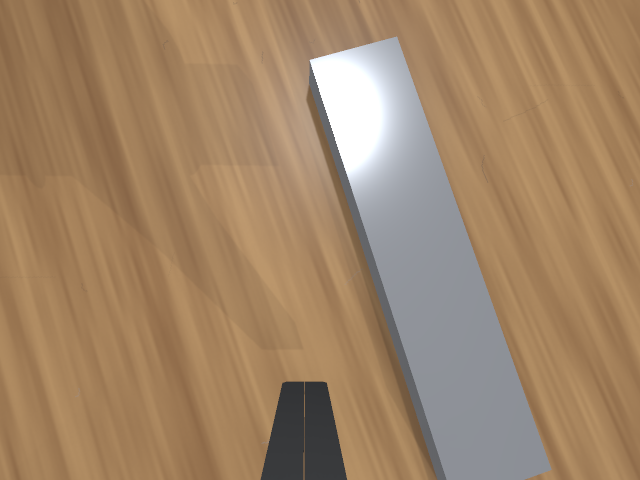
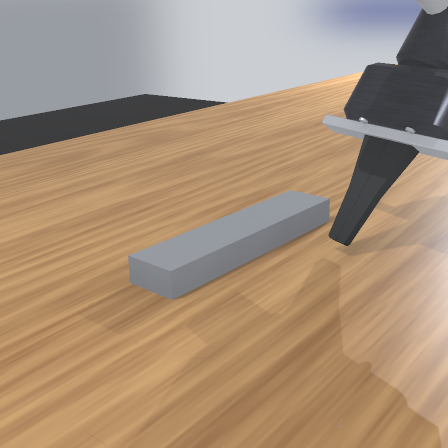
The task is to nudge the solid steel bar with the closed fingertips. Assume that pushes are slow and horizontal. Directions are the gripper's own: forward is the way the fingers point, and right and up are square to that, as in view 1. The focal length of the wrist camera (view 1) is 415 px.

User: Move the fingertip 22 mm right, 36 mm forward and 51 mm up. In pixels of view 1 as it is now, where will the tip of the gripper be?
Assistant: (374, 186)

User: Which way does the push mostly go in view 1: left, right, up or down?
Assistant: up

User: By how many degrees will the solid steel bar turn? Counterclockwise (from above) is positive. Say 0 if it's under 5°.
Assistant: -12

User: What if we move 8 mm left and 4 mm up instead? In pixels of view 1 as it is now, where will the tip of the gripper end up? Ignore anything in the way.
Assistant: (277, 375)
